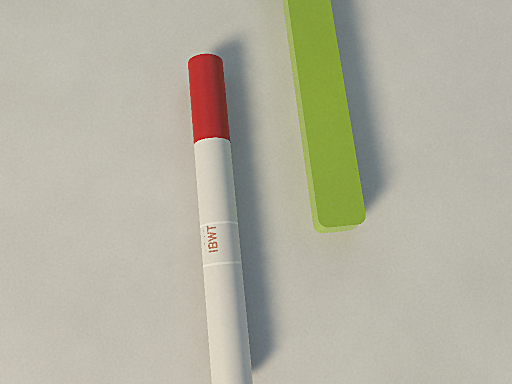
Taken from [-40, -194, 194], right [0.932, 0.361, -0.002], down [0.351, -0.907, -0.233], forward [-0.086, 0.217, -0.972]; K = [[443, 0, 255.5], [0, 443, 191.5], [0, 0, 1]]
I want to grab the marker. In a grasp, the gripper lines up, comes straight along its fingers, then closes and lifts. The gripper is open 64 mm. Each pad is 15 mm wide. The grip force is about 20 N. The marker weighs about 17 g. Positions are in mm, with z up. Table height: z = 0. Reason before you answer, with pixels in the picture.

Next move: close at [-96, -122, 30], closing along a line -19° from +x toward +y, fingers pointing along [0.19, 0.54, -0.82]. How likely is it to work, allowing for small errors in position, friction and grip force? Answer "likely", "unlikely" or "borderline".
Open fingertips: [136, 31] and [253, 124]
Their height above the table: 30 mm
Way in: clear.
Between the pads: nothing. They close 12 mm short of it.
Answer: unlikely
